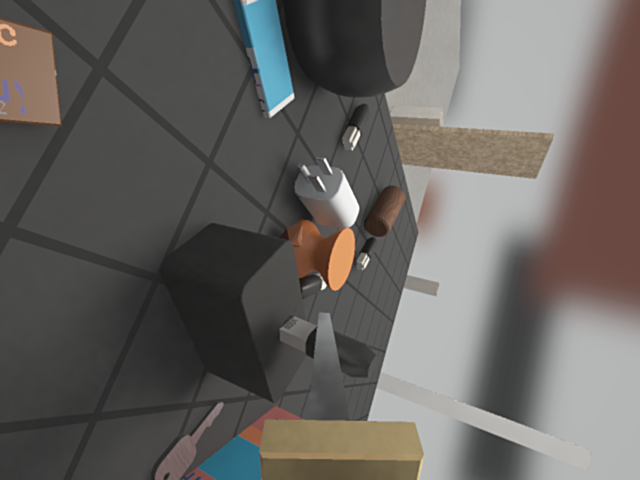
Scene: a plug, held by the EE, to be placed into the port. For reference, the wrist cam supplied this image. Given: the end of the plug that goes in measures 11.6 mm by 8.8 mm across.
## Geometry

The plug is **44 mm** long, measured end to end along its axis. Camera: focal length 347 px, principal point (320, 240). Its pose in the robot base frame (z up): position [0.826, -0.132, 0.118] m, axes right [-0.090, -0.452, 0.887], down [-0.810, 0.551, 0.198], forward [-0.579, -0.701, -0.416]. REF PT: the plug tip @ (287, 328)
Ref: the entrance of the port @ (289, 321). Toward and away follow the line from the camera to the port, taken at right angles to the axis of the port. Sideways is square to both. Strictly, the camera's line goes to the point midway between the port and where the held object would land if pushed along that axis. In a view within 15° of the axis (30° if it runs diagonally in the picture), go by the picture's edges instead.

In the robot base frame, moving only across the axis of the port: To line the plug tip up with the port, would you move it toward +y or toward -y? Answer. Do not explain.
-y

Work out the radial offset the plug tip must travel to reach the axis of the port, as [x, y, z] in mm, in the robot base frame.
[0.2, -4.0, 0.0]

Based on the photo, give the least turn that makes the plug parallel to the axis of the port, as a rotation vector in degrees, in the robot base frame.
[5, 0, 0]

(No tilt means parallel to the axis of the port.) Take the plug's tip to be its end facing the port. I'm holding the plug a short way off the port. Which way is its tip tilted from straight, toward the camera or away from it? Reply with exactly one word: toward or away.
away

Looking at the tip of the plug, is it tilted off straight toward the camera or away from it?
Away

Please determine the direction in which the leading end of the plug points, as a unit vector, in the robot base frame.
[0.00, -0.08, -1.00]

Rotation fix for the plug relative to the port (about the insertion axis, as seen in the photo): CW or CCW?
CCW

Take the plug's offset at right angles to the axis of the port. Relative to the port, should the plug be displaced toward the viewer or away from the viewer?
Away from the viewer
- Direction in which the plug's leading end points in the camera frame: [-0.85, -0.24, 0.47]

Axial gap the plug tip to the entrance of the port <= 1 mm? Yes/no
Yes
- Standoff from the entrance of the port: 0.8 mm
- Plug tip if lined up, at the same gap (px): (291, 321)
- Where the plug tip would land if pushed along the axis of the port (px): (285, 327)
